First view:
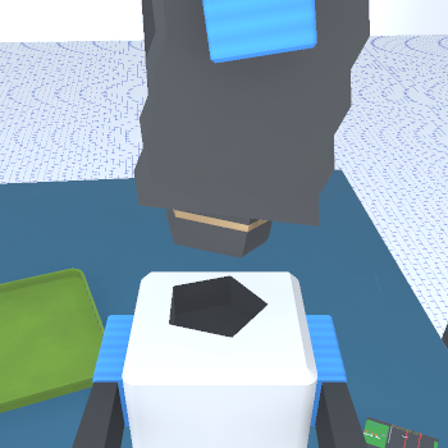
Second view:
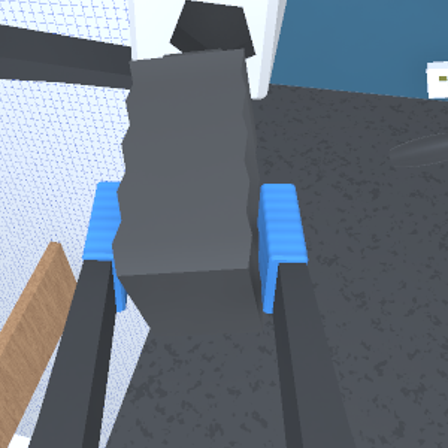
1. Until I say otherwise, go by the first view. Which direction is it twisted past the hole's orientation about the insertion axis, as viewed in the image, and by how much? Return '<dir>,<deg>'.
counterclockwise,9.1
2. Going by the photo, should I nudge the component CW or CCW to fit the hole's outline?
Nudge it 9.1° CW.
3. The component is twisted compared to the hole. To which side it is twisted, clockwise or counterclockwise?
Counterclockwise
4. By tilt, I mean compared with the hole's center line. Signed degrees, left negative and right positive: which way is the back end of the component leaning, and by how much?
+10.0°
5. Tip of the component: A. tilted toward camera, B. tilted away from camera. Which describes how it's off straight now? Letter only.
A
